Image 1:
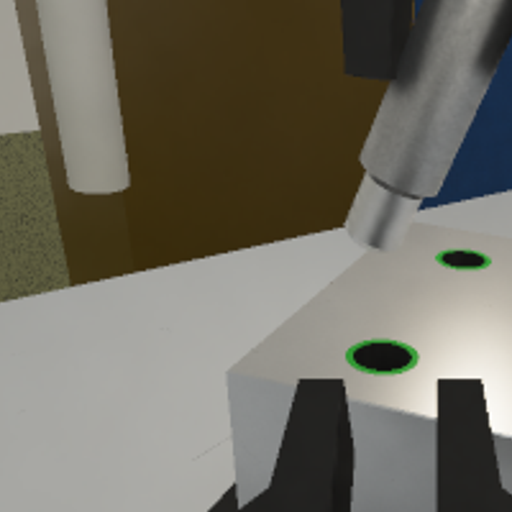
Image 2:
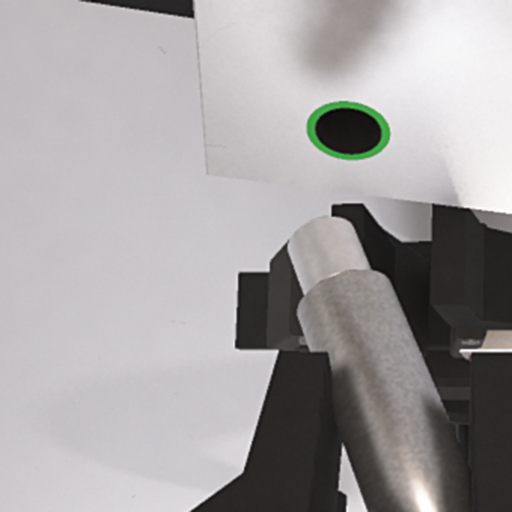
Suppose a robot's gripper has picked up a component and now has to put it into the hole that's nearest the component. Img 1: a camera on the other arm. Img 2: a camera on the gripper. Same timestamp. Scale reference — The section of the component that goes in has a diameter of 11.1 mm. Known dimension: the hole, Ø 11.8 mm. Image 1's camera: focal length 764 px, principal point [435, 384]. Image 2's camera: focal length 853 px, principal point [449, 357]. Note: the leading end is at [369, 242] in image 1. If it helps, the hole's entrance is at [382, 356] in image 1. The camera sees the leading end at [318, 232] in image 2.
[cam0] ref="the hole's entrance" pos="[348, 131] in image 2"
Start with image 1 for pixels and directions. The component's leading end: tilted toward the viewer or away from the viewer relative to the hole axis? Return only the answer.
away
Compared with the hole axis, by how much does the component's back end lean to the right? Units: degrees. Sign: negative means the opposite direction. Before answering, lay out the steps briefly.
Leading end at [369, 242]
30 mm back along its center line: [436, 89]
If it were straight, that would be at [372, 71]
The difference has a component of 64.6 px to the right
At about 5.99 px/mm, that's 64.6 / 5.99 = 10.8 mm
Its back end leans asin(10.8 / 30) = 21° that way, so its leading end points to the left
So: 21
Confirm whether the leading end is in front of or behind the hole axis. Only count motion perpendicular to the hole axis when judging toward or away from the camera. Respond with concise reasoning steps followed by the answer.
Image 1: leading end at [369, 242], hole at [382, 356]
Image 2: leading end at [318, 232], hole at [348, 131]
Let g be the gap along the axis, d the offset away from image 1's camera, and s the offset to the right in image 1
s ≈ -3.0 mm
In image 1 it looks 21.2 mm out along the axis: 0.87 g + 0.48 d + 0.01 s = 21.2
In image 2 it looks 16.2 mm out along the axis: 0.74 g - 0.64 d - 0.22 s = 16.2
Solving: g = 23.1 mm, d = 2.4 mm
So: behind
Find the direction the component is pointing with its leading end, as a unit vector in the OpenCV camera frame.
[-0.42, 0.76, 0.49]
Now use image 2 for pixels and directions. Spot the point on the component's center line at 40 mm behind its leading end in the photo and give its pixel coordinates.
[402, 447]
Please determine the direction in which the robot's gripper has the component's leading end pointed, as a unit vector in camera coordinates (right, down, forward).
[-0.36, -0.82, 0.45]
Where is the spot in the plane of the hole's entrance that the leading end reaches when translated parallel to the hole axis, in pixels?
[328, 124]
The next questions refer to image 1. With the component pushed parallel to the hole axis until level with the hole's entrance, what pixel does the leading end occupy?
[367, 350]
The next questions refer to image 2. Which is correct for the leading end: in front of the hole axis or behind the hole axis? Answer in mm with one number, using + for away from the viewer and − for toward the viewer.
-1.1
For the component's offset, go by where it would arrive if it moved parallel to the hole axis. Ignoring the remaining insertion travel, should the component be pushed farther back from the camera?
Yes.
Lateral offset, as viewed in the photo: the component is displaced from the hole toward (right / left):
Left
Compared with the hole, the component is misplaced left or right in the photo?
Left
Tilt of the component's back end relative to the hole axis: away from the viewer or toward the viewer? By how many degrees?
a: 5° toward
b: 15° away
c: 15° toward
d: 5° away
a
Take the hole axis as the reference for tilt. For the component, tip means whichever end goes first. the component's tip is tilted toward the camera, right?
no
